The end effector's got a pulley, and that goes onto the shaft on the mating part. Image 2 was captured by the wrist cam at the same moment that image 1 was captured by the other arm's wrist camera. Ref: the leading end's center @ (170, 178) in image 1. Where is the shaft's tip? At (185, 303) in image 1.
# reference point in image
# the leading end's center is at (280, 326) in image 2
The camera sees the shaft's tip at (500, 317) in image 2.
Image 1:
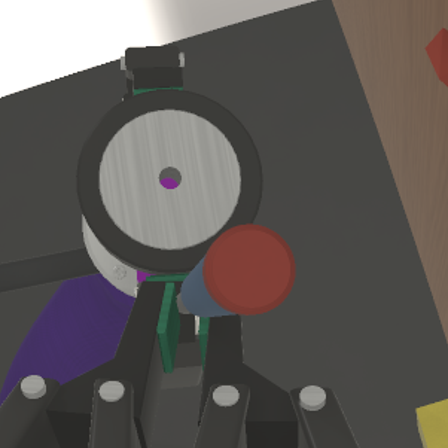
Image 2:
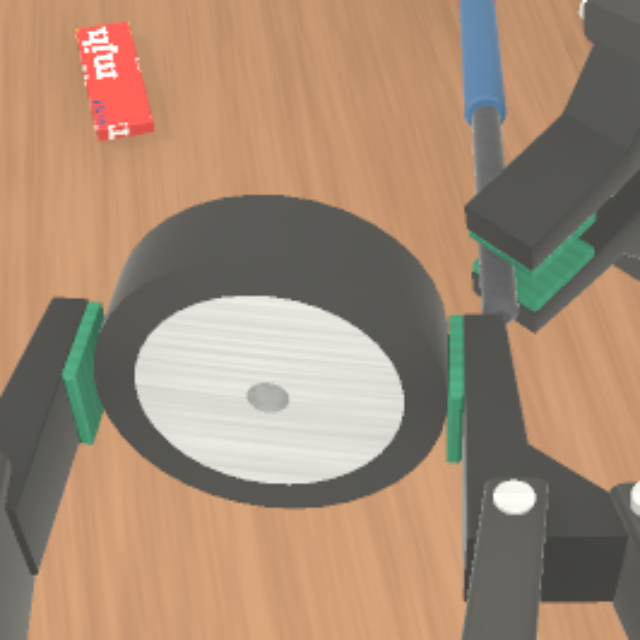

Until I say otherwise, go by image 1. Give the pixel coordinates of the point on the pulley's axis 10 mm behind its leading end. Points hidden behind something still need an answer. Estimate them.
(168, 185)

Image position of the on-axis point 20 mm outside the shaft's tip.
(181, 305)

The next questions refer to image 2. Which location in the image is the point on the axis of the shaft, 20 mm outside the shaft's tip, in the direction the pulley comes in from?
(508, 420)

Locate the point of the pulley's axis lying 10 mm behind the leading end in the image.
(271, 377)

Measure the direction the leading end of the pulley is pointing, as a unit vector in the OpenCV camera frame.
[0.00, -0.51, 0.86]

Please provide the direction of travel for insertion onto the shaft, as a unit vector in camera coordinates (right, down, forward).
[-0.01, -0.51, 0.86]

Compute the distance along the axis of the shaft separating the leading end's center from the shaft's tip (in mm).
3.7

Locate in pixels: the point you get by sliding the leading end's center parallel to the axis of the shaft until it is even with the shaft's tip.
(282, 309)

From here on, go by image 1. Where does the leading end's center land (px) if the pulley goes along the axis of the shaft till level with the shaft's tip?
(170, 174)

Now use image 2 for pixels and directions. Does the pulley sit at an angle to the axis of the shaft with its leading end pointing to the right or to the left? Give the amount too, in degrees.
1 deg right
